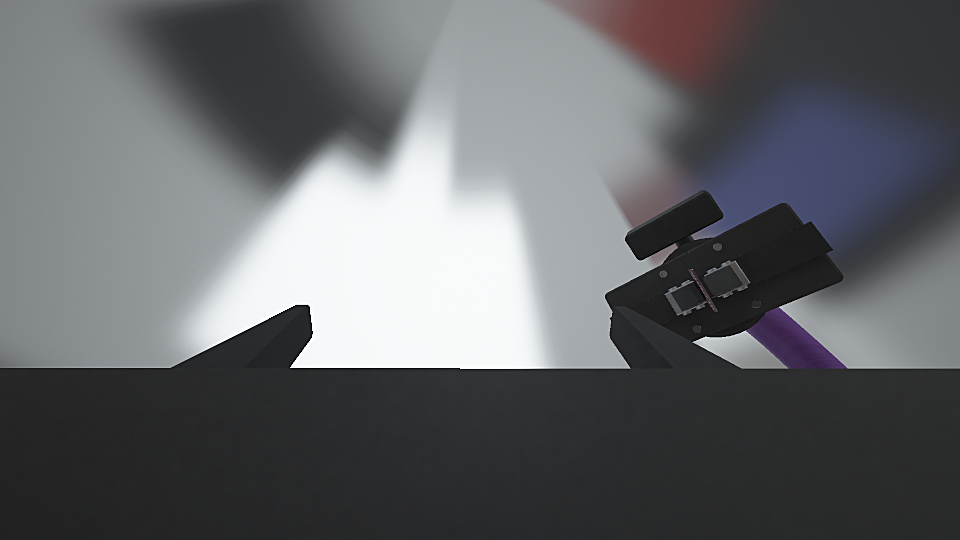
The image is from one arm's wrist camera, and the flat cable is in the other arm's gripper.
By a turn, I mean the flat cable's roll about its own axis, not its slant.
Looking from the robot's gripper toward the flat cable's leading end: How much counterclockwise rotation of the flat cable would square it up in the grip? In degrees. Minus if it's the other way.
-2
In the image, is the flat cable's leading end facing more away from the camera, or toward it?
toward
